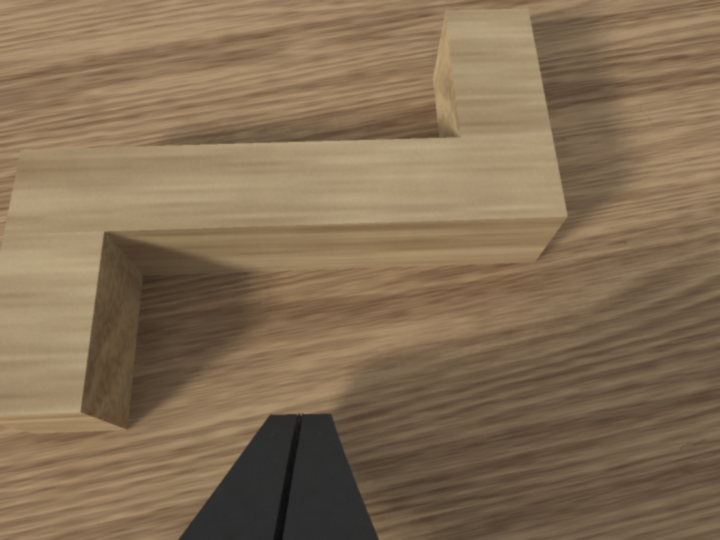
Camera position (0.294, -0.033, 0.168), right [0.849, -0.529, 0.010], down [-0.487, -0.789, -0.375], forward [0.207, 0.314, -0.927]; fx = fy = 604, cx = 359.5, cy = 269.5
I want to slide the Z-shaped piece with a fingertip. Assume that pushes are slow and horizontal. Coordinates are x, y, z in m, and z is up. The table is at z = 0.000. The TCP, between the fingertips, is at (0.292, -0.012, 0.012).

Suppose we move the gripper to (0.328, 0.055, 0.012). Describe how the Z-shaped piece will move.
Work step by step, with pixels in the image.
The push goes from (302, 439) to (295, 175).
In the image, it goes mostly up.
The center of mass is at (294, 209). Projected to the push's height, it's at (295, 214).
The push's line passes through the center of mass.
Pushing up, through the center of mass, slides it with almost no turn.
Answer: It slides along with almost no turn.

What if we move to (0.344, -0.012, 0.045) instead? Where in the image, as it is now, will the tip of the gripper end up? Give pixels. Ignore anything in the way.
(496, 293)
